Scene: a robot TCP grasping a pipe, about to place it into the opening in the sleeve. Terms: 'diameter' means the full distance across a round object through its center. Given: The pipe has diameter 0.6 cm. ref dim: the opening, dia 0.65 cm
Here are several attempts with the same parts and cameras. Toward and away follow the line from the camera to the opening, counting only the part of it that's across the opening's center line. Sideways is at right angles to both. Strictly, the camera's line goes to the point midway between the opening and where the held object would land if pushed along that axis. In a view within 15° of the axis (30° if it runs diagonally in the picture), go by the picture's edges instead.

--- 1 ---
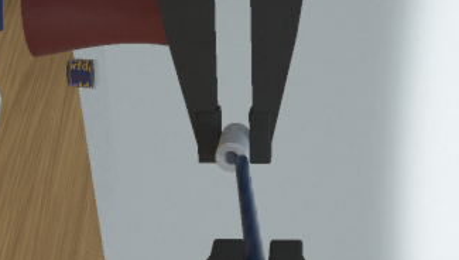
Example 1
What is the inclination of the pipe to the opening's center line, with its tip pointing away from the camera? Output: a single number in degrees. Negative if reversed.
5

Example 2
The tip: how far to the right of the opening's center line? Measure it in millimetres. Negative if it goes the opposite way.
4.6

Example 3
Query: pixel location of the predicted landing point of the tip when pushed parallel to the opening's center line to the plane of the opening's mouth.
(242,156)

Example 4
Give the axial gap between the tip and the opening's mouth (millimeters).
5.2 mm

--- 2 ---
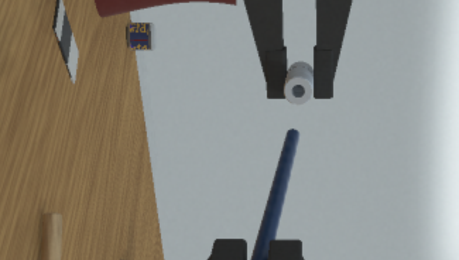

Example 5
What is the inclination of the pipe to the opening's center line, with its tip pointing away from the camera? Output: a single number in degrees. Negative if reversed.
-3

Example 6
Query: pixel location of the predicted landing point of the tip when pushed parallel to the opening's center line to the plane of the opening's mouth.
(298,100)

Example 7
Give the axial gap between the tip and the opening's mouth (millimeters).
46.2 mm

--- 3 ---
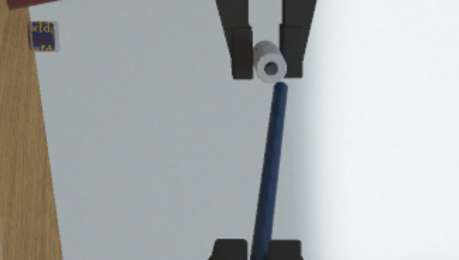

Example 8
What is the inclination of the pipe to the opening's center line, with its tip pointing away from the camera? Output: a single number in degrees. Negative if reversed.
-13

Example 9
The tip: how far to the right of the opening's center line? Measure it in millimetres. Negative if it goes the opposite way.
0.5

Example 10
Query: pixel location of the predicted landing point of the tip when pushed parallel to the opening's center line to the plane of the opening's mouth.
(271,66)

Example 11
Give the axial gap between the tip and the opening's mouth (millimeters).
36.5 mm

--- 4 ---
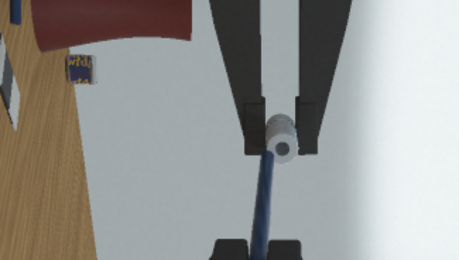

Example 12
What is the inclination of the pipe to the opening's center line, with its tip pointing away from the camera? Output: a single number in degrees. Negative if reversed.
2

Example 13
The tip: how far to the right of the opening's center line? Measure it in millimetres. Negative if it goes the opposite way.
-6.7

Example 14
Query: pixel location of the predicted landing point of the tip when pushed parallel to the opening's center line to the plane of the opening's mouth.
(267,154)

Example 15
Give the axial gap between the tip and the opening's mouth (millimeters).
2.5 mm

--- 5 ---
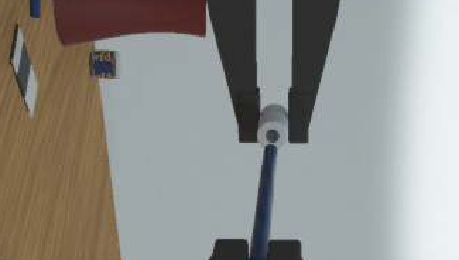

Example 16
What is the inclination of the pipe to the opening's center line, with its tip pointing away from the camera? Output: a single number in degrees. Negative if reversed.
0

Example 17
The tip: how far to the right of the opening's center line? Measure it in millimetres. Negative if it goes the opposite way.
0.0

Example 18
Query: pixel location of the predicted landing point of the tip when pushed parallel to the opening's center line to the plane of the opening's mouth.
(272,136)

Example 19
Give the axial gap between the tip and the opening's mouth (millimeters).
18.6 mm

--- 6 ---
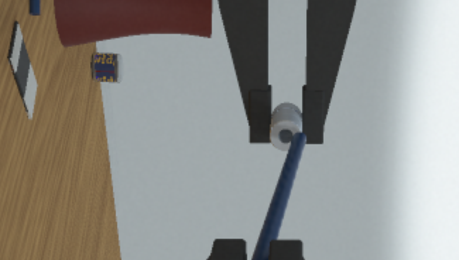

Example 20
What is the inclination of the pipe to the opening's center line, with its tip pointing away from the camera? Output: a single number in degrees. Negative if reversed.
-5

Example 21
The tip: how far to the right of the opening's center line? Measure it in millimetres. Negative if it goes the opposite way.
6.0

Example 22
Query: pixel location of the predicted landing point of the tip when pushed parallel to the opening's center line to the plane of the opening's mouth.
(299,136)

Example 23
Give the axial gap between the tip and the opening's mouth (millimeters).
2.9 mm

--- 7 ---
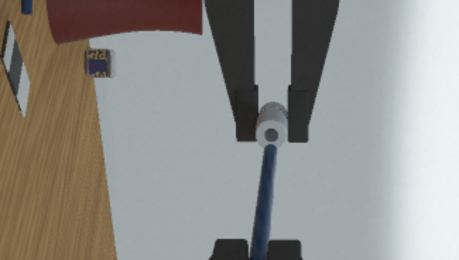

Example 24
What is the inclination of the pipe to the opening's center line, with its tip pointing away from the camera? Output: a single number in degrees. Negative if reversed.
0

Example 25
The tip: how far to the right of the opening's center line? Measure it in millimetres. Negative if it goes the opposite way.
0.4

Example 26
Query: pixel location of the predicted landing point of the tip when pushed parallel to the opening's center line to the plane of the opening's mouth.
(271,142)

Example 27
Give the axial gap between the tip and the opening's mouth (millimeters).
10.0 mm

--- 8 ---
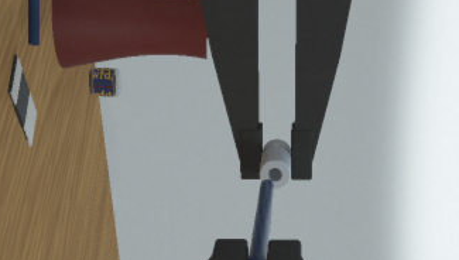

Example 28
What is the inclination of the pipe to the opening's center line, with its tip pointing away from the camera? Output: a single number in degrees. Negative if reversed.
10

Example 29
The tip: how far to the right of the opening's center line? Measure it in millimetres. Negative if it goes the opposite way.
-3.1

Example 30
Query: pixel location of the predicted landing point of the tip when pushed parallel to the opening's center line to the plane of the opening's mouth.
(267,179)

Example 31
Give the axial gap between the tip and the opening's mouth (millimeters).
7.2 mm
